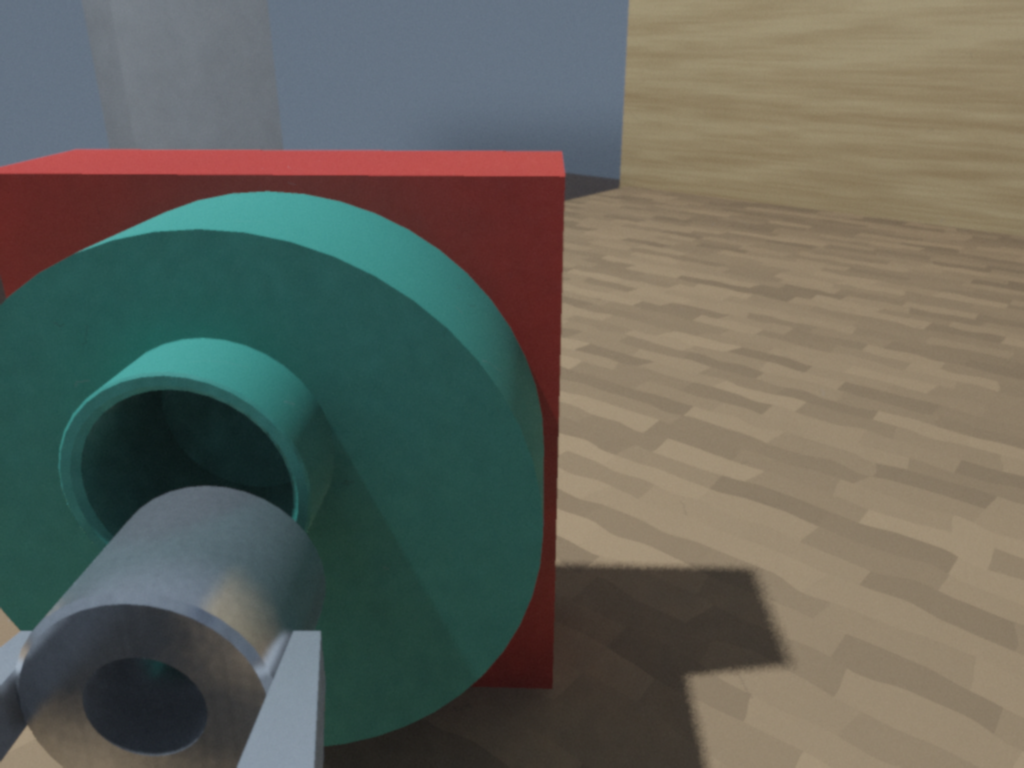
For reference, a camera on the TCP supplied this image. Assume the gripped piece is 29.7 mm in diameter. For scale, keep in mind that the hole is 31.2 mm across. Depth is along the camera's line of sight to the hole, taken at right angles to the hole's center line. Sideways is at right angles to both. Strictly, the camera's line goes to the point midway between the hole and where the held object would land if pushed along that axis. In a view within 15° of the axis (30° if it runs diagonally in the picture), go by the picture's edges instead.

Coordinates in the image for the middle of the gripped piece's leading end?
(220, 579)

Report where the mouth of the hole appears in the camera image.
(184, 490)

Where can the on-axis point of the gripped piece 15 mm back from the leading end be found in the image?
(179, 649)

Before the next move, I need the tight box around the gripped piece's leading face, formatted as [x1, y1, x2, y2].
[114, 487, 325, 664]

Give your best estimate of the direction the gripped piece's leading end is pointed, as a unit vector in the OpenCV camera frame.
[0.00, -0.35, 0.94]

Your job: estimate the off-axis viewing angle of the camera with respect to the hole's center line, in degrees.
38

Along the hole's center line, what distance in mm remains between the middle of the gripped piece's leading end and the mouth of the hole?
7.2 mm

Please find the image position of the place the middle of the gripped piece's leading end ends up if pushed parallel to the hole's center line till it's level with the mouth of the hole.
(238, 550)

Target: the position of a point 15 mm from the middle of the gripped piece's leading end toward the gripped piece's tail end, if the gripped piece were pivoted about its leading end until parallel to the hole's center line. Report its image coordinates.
(175, 653)

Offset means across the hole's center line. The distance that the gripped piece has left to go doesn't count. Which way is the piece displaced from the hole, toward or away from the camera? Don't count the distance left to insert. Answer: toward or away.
away

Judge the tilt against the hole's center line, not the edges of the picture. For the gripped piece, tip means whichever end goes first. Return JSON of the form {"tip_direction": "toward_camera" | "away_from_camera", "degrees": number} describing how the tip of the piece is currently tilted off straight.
{"tip_direction": "away_from_camera", "degrees": 3}

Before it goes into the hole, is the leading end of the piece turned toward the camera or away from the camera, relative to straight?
away
